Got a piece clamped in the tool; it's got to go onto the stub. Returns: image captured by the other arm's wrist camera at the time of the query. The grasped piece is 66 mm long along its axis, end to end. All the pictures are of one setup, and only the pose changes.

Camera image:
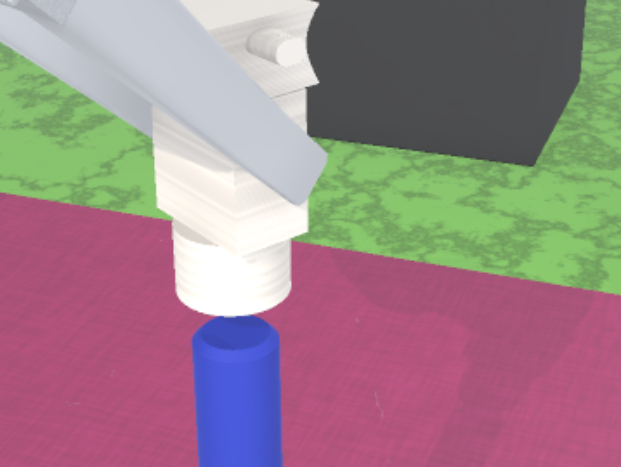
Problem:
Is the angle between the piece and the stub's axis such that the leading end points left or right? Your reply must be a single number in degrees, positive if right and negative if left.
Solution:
0

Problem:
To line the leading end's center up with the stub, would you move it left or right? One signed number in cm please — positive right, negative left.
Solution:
0.00

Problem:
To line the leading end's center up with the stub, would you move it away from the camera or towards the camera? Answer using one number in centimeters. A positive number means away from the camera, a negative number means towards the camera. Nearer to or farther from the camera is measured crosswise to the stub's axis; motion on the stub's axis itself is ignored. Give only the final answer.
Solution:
0.00

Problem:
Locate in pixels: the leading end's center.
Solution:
(233, 287)

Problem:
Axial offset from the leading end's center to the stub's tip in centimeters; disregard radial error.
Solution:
1.11 cm

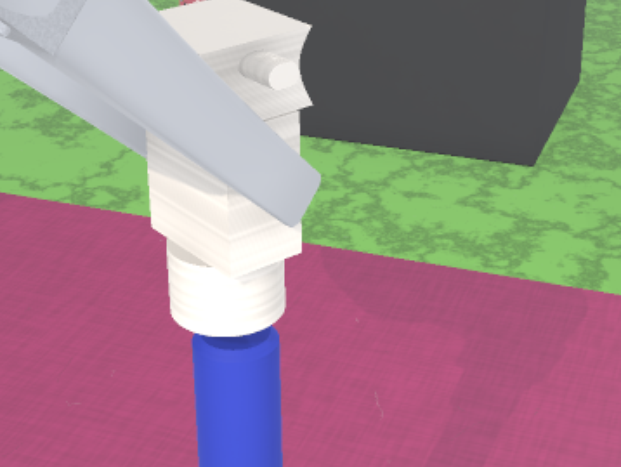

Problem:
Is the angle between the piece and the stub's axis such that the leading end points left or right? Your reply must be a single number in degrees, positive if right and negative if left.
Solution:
0

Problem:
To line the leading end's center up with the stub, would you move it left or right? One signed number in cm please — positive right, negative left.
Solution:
0.14

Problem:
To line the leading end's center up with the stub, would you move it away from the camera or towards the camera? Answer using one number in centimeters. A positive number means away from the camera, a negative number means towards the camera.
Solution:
0.13

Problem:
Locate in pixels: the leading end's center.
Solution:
(228, 307)

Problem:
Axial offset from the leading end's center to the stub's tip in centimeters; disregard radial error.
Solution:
0.70 cm

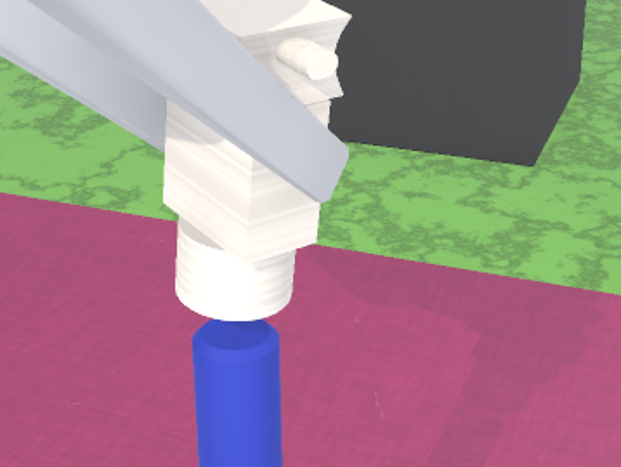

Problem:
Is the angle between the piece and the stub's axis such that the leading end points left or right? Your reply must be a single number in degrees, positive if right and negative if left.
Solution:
-5

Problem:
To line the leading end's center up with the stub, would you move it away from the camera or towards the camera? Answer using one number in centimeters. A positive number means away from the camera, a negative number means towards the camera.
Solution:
0.39

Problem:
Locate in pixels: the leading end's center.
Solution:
(233, 289)

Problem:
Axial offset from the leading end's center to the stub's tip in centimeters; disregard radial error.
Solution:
1.28 cm

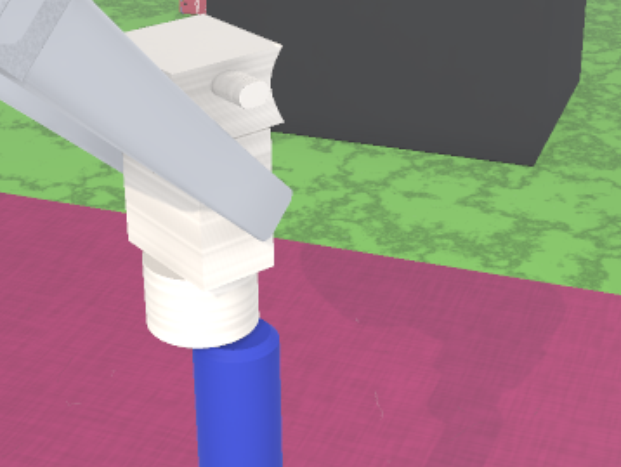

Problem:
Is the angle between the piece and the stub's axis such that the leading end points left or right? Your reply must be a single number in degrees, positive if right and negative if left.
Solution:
0

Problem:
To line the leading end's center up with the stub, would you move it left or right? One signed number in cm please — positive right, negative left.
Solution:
0.71

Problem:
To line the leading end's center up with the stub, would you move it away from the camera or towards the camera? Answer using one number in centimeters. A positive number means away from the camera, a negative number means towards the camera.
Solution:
-0.37

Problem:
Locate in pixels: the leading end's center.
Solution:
(203, 318)

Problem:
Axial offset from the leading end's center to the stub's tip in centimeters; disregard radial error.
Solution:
0.15 cm

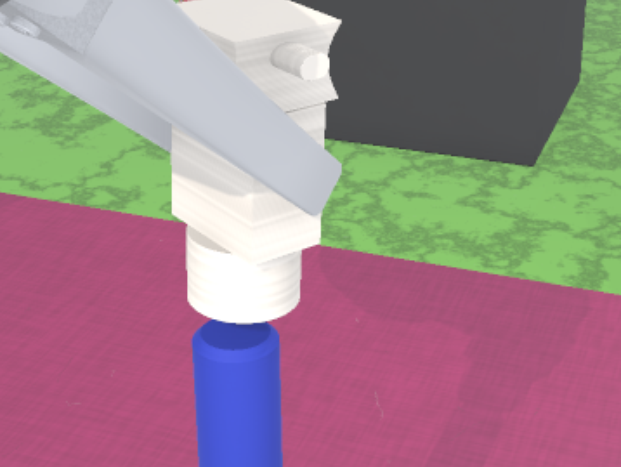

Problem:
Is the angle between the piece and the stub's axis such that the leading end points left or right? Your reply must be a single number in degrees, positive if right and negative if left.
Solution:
-3

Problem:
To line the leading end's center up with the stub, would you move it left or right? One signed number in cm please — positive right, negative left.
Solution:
-0.21

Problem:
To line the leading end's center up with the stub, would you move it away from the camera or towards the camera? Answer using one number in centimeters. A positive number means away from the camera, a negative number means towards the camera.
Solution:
-0.38

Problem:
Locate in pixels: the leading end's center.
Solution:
(243, 295)

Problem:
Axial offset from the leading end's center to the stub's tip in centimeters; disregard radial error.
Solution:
0.69 cm

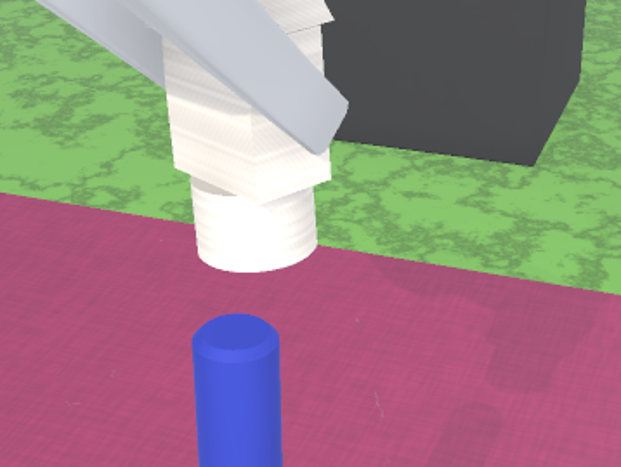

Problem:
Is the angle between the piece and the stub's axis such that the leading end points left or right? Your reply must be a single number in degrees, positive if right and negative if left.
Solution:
3

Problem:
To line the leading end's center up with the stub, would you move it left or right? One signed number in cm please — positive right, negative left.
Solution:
-0.55

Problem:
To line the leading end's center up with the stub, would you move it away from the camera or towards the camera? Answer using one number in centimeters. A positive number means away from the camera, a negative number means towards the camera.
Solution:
0.63

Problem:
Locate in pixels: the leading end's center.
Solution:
(257, 247)

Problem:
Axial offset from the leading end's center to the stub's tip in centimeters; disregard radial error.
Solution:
2.43 cm

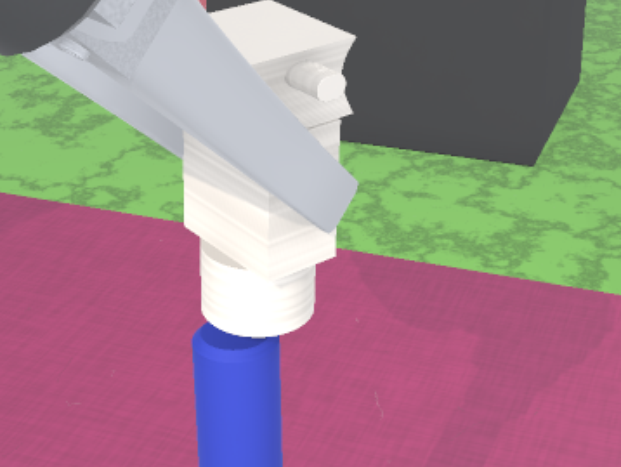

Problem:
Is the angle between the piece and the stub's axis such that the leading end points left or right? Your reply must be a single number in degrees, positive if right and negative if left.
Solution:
-2

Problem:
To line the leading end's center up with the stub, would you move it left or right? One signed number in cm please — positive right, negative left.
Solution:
-0.52

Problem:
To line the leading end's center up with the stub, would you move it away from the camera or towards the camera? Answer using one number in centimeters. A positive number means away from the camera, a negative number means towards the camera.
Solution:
-0.21

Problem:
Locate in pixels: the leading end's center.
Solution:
(257, 306)

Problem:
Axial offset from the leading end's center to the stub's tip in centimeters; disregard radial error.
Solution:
0.49 cm

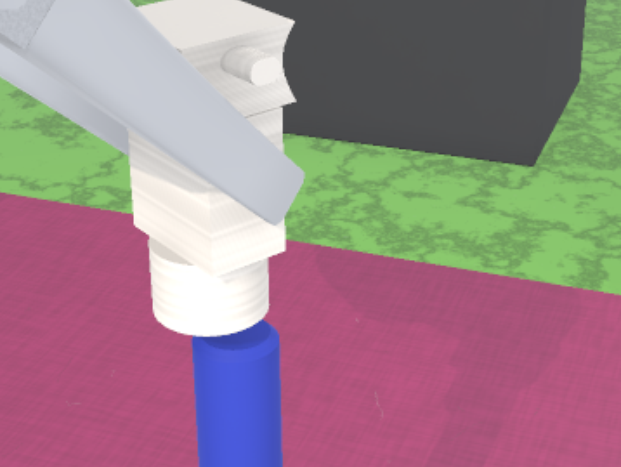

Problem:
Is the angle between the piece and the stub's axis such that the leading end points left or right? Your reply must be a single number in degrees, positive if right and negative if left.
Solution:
0

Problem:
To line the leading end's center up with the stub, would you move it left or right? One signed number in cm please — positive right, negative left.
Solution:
0.51

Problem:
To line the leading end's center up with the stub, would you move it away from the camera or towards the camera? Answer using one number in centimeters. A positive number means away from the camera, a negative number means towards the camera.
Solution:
0.39

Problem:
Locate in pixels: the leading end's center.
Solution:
(211, 306)

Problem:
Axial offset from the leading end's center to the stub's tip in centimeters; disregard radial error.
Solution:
0.89 cm
